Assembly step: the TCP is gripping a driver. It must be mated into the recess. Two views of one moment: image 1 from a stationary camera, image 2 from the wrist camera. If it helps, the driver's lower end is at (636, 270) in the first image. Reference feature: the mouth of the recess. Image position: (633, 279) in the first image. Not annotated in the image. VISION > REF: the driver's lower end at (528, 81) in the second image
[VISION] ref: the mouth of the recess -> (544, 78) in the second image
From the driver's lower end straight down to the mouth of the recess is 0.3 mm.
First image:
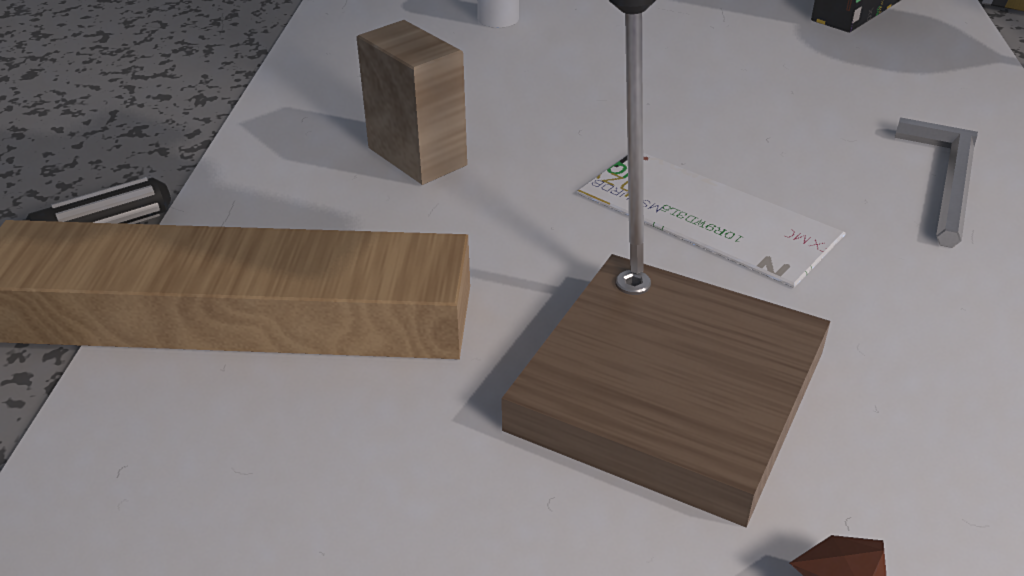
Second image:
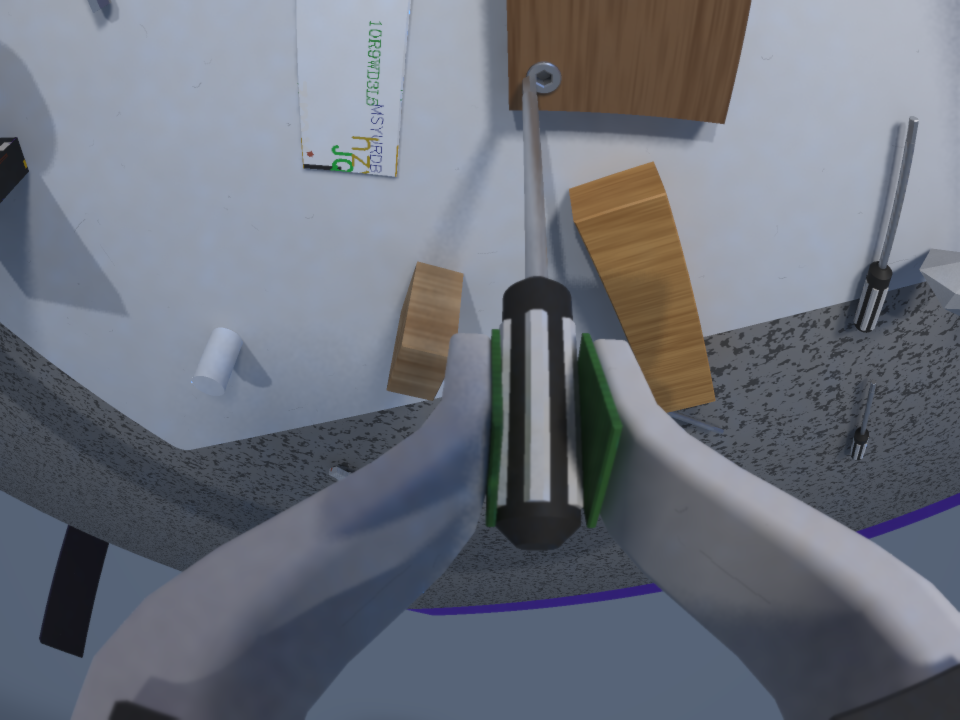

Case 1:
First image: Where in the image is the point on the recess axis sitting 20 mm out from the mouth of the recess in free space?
(638, 222)
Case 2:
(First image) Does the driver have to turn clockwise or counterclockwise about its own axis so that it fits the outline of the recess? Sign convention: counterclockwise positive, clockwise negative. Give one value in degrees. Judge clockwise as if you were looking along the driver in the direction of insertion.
3.0
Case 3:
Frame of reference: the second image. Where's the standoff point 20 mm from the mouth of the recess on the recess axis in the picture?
(548, 107)
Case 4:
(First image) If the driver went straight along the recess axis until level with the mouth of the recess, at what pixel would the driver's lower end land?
(636, 270)
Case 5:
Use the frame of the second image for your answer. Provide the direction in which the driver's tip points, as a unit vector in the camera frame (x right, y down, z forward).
[0.05, -0.86, 0.51]
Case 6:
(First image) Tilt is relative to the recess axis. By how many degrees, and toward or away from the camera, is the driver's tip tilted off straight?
2.2 degrees, toward the camera.
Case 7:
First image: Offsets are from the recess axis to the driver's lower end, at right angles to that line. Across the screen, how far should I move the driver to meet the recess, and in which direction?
0.7 mm to the left
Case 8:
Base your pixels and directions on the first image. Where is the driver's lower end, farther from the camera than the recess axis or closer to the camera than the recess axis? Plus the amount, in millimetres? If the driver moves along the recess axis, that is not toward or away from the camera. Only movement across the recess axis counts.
farther, 4.3 mm
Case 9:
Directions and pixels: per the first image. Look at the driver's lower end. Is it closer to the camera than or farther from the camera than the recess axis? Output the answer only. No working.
farther
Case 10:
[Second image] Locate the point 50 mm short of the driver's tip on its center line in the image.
(533, 189)
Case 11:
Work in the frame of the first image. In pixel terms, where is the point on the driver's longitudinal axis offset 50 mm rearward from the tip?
(634, 111)
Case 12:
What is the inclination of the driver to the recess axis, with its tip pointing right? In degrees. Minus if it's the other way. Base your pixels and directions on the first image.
5.0
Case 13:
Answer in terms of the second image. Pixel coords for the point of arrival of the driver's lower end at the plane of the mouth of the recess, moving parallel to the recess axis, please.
(528, 81)
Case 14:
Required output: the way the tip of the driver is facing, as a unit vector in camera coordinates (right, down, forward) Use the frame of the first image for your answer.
[0.08, 0.81, 0.58]
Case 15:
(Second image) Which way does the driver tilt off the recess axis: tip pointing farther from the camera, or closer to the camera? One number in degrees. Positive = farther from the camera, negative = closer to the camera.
-5.3
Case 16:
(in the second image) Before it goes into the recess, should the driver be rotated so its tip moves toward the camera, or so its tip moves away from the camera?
It should be rotated so its tip moves away from the camera.
